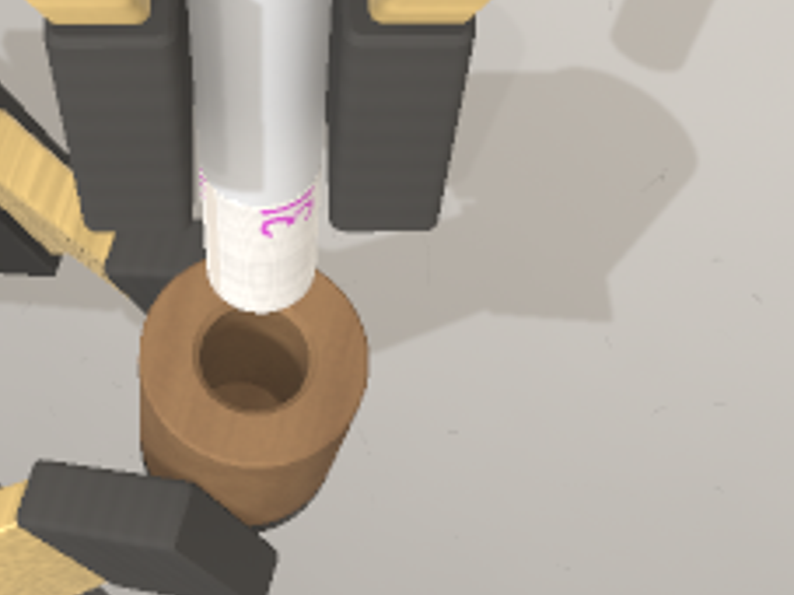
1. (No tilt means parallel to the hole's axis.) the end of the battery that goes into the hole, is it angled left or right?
right

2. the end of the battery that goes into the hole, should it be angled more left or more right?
left

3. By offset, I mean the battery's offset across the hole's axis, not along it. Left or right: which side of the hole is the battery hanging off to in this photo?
left

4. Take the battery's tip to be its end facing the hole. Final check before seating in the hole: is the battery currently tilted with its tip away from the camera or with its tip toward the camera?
It is tilted with its tip 7° toward the camera.

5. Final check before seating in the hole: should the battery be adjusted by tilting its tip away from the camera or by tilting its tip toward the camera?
It should be adjusted by tilting its tip 7° away from the camera.

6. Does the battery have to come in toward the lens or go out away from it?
in
